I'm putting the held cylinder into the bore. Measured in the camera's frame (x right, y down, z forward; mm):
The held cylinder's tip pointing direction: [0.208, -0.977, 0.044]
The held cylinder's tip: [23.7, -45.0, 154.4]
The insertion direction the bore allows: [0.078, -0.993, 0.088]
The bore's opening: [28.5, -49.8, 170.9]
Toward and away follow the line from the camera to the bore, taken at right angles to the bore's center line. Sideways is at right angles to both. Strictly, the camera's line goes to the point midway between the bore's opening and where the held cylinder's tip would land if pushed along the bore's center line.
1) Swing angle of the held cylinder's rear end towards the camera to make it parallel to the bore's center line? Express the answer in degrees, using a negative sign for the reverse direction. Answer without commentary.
+1
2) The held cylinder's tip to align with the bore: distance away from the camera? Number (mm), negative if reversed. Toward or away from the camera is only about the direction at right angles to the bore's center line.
+16
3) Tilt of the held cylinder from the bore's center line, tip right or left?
right
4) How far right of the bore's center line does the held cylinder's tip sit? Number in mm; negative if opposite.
-2
